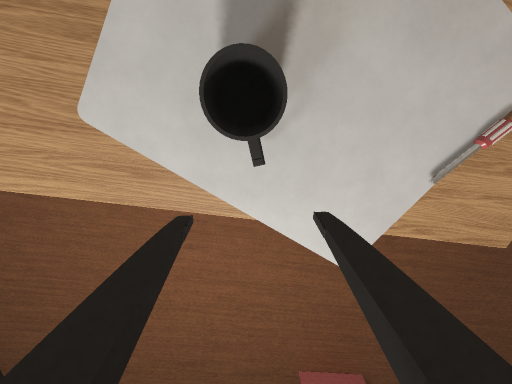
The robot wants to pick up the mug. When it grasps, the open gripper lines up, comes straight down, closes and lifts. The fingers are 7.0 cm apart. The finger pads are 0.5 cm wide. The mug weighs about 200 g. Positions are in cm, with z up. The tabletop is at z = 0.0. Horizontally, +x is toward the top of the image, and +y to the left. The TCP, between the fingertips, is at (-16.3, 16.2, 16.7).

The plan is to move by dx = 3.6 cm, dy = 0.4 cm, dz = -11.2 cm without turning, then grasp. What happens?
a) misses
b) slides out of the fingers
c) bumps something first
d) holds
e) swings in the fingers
d

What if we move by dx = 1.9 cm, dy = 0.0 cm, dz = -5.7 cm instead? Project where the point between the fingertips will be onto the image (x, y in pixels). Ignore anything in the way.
(252, 161)

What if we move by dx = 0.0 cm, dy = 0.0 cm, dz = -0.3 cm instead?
(253, 214)

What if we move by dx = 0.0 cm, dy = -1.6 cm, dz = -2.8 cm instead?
(275, 197)

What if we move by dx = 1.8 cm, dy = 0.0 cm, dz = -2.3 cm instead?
(252, 175)
